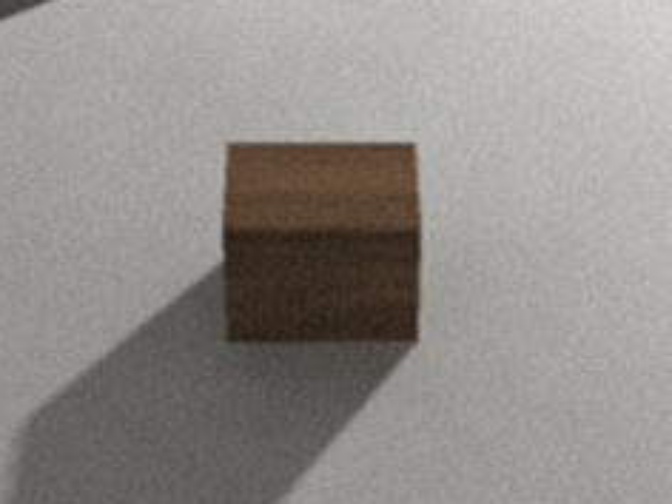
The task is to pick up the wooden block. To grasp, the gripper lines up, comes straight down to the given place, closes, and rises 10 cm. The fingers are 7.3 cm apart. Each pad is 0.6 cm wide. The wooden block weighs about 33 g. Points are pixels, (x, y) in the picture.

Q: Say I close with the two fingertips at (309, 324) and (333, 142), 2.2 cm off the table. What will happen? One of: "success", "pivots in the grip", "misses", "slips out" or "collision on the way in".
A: success
